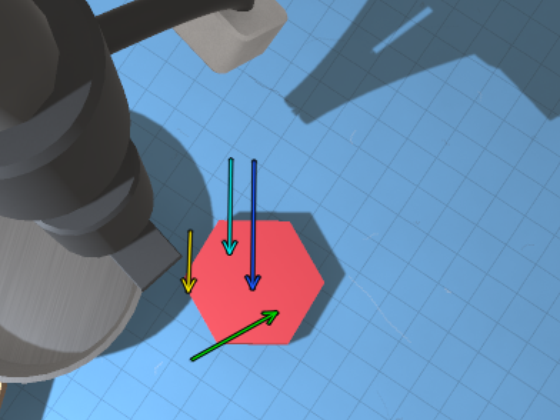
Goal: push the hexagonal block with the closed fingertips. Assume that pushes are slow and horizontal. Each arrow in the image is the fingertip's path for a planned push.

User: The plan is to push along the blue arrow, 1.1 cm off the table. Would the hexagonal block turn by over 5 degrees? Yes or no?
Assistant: No
